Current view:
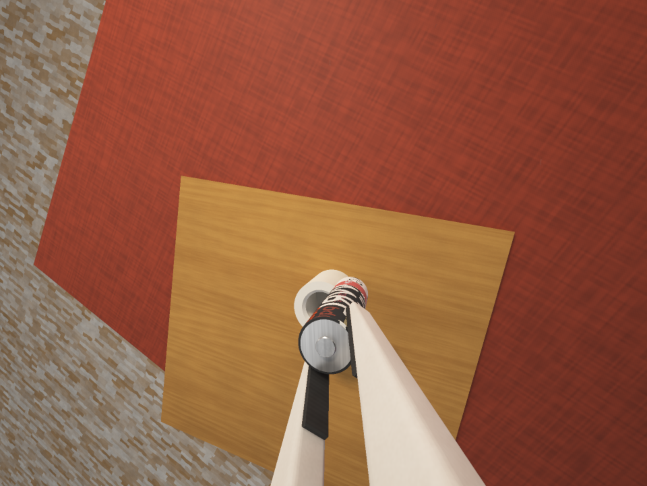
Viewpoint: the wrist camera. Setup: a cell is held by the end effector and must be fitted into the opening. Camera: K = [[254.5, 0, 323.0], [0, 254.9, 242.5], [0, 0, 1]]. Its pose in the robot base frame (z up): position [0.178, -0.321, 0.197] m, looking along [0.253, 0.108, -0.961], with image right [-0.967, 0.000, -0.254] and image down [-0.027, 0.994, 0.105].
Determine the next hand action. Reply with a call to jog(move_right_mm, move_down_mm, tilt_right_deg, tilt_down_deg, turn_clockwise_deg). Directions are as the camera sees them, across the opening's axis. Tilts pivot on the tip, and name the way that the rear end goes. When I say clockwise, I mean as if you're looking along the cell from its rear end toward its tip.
jog(-21.5, 14.5, -2, 2, 0)

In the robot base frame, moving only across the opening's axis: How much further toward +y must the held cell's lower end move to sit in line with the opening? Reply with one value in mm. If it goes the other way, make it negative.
14

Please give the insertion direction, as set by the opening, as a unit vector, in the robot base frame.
[0.00, 0.00, -1.00]

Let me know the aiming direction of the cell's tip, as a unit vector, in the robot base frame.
[0.03, 0.04, -1.00]

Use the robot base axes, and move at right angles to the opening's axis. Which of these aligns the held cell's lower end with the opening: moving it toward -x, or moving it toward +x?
+x
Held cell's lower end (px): (350, 293)
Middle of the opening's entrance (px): (320, 308)
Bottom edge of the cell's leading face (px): (350, 310)
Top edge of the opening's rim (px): (320, 292)
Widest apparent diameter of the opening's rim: 33 px
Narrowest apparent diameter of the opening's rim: 30 px
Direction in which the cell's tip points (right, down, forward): [0.23, -0.07, 0.97]
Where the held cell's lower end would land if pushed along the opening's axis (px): (352, 290)
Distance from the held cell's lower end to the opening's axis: 26 mm
